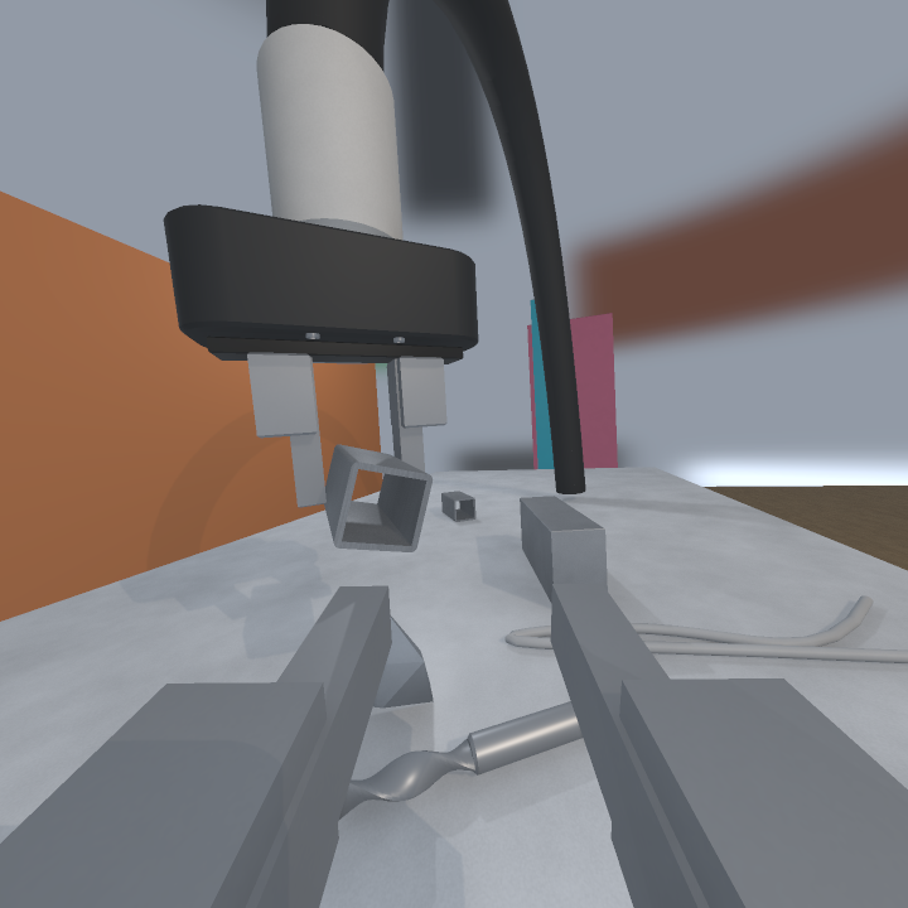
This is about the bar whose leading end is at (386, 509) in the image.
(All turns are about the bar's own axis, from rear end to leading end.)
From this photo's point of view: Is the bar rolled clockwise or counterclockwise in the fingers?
Clockwise
